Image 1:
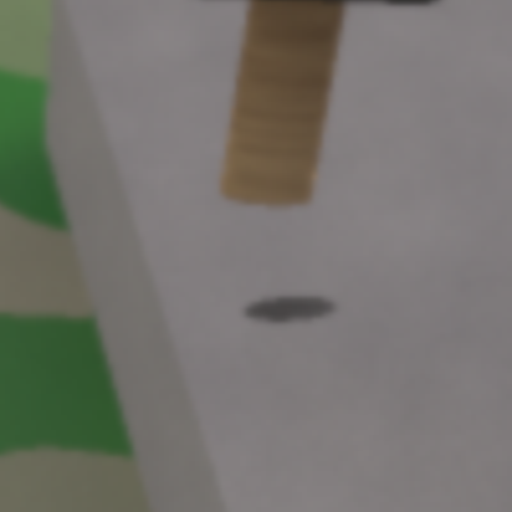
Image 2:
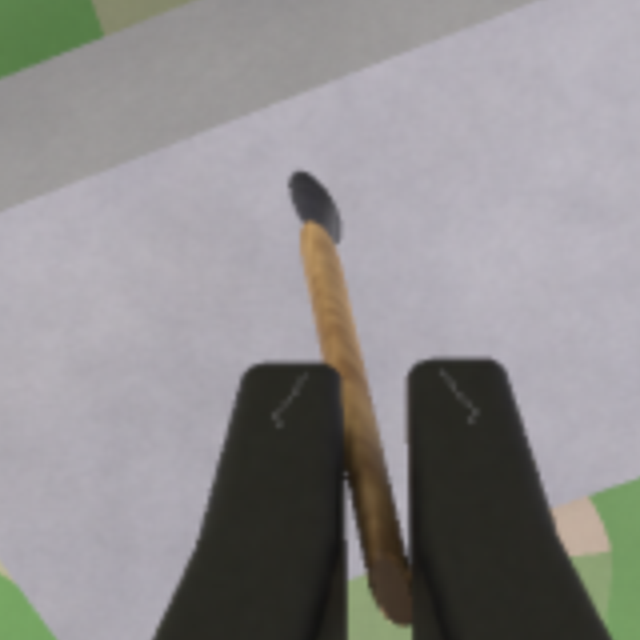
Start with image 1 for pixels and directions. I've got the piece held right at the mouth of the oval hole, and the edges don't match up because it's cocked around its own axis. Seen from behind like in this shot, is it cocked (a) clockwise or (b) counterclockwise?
a

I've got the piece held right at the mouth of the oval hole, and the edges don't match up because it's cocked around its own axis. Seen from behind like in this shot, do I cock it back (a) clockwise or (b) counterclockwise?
b

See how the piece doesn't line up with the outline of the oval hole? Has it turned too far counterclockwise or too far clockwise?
clockwise

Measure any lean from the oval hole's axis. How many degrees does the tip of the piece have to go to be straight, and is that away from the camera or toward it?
5°, away from the camera

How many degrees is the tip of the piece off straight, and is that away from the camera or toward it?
5°, toward the camera

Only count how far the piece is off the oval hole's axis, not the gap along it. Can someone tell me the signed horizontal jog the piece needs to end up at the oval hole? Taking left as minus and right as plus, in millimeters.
+2.9 mm

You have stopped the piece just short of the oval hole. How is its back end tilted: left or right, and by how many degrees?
Right, 3°

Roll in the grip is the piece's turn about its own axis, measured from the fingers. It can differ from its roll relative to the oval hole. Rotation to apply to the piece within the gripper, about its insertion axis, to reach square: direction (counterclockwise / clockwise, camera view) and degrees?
clockwise, 14°

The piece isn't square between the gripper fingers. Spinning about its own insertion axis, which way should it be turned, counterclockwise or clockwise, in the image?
clockwise

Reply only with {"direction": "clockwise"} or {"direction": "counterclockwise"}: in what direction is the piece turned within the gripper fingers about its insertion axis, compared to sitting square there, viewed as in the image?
{"direction": "counterclockwise"}
